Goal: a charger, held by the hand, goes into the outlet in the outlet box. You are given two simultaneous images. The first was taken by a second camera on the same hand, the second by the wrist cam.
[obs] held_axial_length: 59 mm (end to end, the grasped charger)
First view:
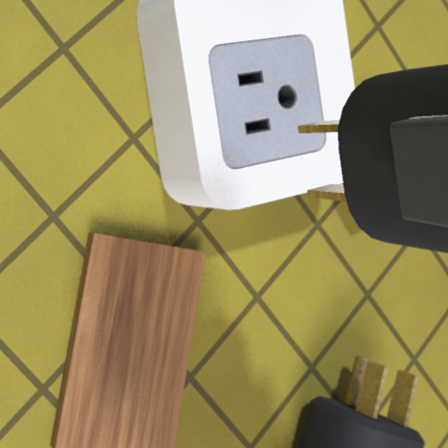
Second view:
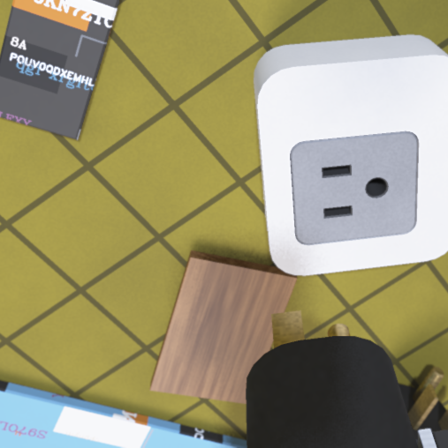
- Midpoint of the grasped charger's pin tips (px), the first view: (334, 154)
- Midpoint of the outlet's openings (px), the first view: (269, 99)
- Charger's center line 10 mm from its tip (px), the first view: (372, 154)
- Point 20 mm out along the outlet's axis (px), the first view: (324, 92)
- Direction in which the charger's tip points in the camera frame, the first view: [-0.39, 0.00, 0.92]
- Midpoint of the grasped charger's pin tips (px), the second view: (311, 333)
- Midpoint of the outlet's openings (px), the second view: (355, 190)
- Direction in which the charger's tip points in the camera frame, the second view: [-0.10, -0.41, 0.91]
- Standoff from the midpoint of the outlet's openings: 3.98 cm
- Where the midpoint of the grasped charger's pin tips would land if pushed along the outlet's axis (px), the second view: (292, 233)
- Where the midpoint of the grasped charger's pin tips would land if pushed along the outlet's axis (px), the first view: (219, 155)
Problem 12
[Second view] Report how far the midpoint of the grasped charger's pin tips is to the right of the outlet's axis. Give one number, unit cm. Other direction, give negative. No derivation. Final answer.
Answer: -2.04
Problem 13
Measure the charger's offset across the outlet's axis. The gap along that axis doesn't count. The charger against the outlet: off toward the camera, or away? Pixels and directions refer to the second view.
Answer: away
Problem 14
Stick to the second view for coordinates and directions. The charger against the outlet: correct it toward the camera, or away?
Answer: toward the camera
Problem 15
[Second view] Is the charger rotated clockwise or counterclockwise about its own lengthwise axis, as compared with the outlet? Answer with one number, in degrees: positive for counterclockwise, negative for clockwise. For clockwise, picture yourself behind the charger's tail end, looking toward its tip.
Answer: 1
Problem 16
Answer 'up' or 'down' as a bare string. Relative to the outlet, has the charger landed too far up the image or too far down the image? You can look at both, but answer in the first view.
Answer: down
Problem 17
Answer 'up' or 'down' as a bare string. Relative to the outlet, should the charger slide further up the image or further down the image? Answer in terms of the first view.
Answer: up
